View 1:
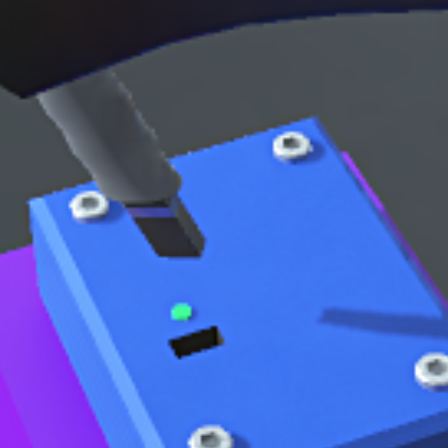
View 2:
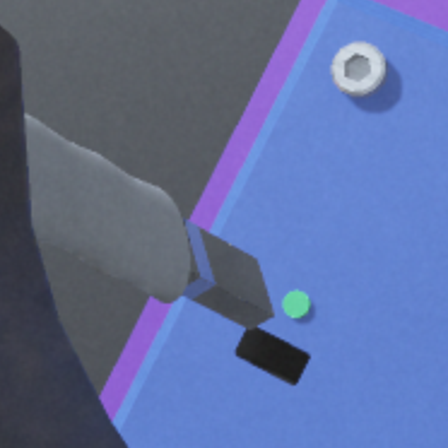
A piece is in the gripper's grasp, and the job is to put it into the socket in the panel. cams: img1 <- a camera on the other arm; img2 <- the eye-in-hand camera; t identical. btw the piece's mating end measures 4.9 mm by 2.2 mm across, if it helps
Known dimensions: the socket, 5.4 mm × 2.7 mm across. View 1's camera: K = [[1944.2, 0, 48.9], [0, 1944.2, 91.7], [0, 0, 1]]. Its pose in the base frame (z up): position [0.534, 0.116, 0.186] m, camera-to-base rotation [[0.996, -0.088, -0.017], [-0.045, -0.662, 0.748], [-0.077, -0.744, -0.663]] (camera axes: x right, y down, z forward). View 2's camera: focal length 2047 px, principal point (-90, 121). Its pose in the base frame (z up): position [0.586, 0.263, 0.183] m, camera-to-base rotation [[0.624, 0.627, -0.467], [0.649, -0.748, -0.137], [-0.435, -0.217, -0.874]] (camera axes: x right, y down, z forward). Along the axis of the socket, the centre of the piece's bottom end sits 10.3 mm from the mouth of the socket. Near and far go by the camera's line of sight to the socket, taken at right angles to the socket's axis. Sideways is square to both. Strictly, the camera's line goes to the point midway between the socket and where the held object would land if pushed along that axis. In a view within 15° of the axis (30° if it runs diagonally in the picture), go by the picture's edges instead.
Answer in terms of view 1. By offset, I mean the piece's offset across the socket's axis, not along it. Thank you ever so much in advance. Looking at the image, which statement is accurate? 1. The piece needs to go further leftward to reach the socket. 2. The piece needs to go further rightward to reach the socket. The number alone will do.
2
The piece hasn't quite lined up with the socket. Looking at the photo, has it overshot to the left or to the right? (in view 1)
It has overshot to the left.
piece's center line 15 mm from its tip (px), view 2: (124, 225)
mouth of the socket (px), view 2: (272, 354)
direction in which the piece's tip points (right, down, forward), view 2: [0.67, 0.36, 0.65]
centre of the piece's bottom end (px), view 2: (254, 294)
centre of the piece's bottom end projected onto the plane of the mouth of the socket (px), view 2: (294, 314)
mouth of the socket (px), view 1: (196, 342)
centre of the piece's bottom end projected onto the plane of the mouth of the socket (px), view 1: (185, 318)
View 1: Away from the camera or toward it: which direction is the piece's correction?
Toward the camera.
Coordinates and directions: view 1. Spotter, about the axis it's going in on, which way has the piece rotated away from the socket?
Clockwise
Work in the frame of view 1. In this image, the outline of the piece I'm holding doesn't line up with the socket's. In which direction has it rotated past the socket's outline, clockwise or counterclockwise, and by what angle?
Clockwise, 39°.
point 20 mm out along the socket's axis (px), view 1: (191, 203)
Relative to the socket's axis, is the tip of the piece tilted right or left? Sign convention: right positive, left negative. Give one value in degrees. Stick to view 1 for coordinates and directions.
20
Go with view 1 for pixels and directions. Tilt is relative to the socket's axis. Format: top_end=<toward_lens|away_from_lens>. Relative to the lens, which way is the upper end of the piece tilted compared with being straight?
top_end=toward_lens
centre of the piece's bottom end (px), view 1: (182, 249)
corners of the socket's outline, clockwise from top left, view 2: (249, 322), (312, 354), (295, 387), (232, 354)
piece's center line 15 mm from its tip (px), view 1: (125, 160)
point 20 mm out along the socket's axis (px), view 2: (186, 318)
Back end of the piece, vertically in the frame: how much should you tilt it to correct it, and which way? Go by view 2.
2°, down
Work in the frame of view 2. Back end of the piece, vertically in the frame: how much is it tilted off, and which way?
2°, up
